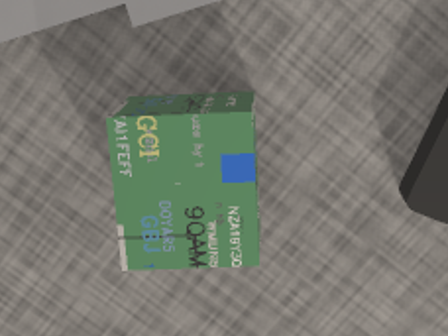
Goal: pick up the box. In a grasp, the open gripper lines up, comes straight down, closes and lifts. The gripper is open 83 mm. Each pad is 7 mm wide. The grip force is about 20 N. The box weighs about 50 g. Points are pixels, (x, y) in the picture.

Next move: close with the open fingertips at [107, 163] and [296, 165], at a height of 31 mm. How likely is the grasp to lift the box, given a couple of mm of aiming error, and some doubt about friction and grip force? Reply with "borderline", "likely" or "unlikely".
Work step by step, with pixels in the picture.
Way in: clear.
The fingers overlap it by 20 mm from their tips.
Width at the pads: 59 mm
Once gripped, the pads press on it head-on.
Weight: about 50 g
Center of mass: [190, 176], 7 mm horizontally from the middle of where it's gripped
The pads can hold that.
Answer: likely
